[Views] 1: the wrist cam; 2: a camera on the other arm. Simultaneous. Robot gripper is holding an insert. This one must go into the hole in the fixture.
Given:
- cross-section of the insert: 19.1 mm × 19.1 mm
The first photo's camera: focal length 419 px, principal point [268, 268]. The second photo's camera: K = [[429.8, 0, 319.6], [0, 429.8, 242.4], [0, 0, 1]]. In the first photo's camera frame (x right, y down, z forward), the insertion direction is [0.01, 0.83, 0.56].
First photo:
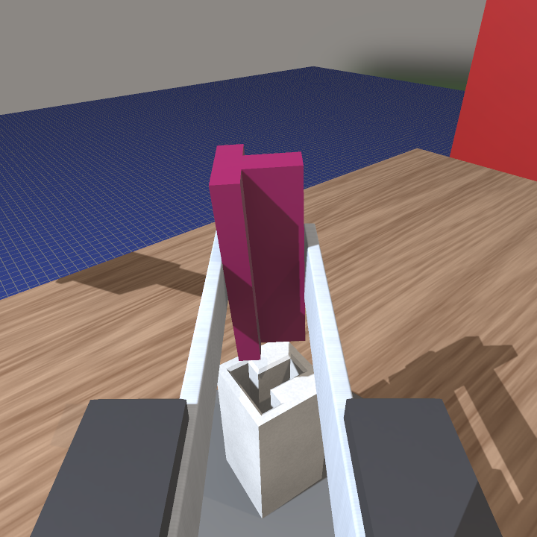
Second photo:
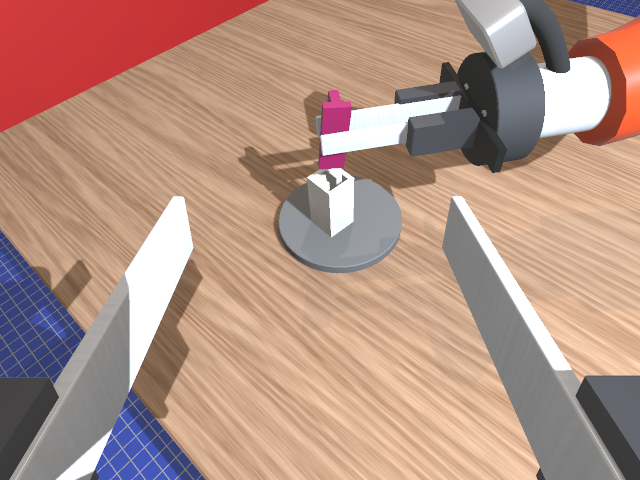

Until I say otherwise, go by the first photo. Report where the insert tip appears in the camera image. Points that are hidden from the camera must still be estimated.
[272, 333]
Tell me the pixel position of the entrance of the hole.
[272, 375]
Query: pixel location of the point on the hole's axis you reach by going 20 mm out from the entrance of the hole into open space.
[271, 329]
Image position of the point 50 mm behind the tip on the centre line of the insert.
[259, 181]
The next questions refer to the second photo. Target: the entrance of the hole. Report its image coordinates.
[330, 177]
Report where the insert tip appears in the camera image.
[329, 160]
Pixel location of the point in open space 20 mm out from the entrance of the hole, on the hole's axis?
[329, 158]
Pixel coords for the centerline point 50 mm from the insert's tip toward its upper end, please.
[334, 104]
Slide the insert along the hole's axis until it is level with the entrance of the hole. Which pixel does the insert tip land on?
[330, 177]
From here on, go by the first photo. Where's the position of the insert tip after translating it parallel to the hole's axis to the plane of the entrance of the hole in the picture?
[272, 375]
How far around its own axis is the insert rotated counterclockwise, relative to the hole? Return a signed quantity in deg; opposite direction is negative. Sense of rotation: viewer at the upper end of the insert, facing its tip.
-33
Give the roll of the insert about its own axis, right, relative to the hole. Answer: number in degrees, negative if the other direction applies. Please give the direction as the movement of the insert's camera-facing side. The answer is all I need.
-33
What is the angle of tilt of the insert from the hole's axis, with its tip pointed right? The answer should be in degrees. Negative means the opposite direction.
+3
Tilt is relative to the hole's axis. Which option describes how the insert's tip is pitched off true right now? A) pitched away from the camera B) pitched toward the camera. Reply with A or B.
A
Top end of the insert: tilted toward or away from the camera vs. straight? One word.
toward
